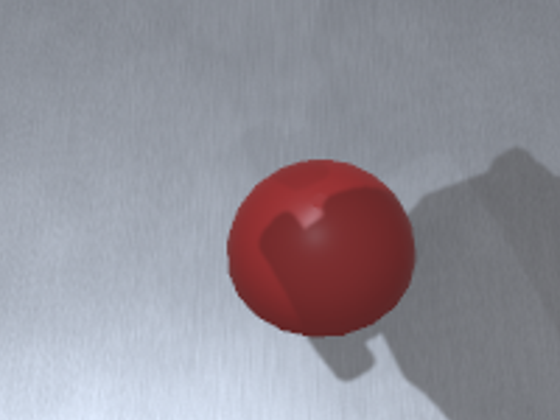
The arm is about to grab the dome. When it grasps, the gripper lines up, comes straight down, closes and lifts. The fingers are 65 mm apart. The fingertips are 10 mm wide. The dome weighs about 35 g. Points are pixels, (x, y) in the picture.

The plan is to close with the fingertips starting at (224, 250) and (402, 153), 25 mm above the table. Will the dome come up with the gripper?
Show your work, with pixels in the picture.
Way in: clear.
The fingers overlap it by 5 mm from their tips.
They meet a corner or a slope.
That's too steep for friction to hold.
Answer: No.
